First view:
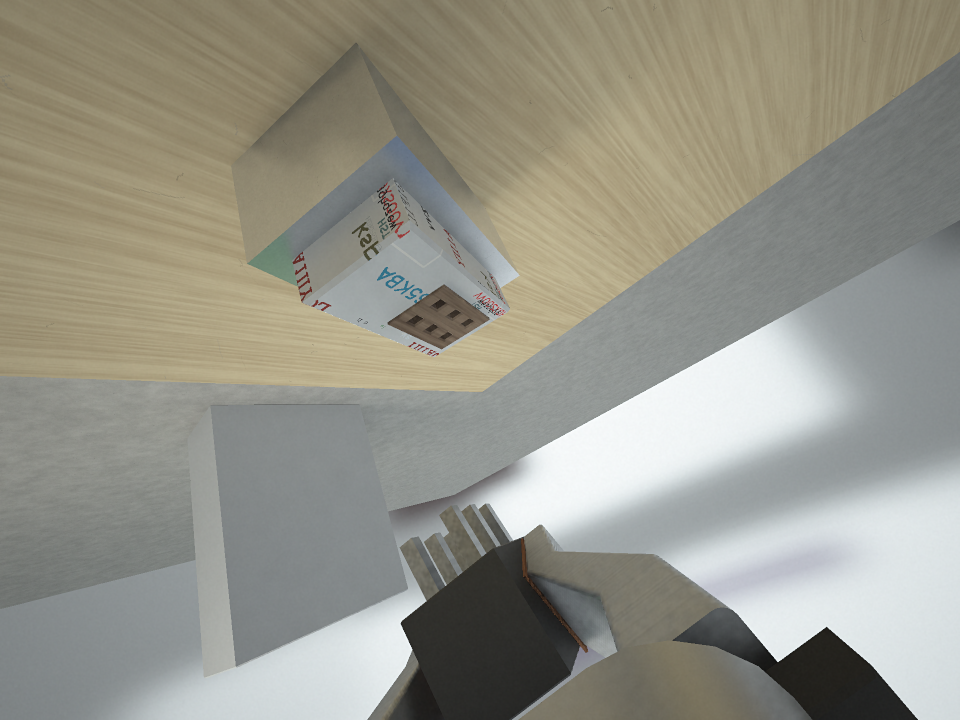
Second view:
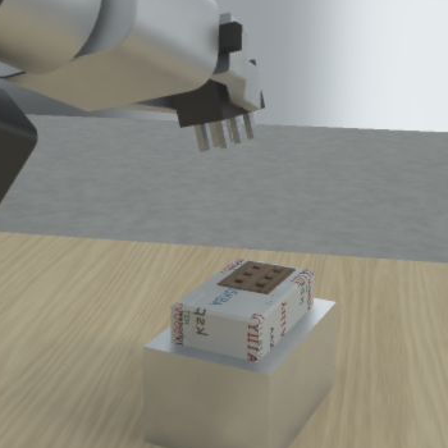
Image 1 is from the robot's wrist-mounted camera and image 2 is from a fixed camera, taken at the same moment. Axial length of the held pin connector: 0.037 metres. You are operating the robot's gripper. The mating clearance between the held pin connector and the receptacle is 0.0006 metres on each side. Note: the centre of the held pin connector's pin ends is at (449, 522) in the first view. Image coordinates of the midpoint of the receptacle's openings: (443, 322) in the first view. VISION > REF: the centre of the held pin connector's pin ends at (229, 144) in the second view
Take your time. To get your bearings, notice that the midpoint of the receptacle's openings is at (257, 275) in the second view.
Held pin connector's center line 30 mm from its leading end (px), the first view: (518, 641)
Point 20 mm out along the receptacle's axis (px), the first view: (458, 361)
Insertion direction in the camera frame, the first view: [-0.36, -0.85, 0.40]
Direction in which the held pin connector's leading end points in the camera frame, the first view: [-0.55, -0.70, 0.45]
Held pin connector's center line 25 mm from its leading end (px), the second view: (218, 93)
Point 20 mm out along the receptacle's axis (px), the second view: (258, 239)
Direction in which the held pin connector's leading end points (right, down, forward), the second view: [0.21, 0.98, 0.04]
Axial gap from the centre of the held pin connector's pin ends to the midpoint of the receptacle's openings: 79 mm
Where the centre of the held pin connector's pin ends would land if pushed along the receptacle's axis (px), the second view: (227, 302)
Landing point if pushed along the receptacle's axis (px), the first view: (373, 287)

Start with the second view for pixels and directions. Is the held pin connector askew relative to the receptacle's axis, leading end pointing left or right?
Right

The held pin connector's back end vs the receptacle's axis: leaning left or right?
Left

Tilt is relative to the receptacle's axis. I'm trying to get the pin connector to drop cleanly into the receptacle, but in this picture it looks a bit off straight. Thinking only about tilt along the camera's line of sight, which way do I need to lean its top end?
Toward the camera

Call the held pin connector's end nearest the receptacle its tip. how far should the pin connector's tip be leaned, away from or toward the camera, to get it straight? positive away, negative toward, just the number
+6.2°

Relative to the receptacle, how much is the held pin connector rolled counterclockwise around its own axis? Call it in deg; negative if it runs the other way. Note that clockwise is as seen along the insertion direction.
-8.0

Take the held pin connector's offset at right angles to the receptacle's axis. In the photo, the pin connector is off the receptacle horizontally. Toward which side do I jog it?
The right side

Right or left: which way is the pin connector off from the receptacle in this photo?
It's off to the left.

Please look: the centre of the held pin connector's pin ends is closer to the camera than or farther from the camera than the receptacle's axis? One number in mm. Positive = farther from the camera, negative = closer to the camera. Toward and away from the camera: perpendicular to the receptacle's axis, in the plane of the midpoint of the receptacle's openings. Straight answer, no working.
-40
